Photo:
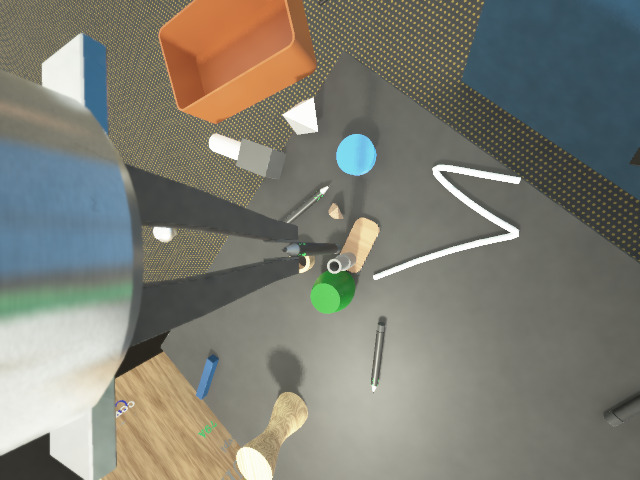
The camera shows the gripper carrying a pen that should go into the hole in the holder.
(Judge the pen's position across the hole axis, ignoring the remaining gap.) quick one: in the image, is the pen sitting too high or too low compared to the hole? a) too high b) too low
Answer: a

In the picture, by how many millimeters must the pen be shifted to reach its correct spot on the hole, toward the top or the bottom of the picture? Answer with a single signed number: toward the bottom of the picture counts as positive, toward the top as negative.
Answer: +16.7 mm

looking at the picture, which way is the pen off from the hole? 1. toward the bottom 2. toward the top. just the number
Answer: 2

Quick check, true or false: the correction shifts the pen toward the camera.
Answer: False

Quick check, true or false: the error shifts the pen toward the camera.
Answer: True

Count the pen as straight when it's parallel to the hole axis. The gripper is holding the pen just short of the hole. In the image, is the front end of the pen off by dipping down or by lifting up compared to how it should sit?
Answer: down
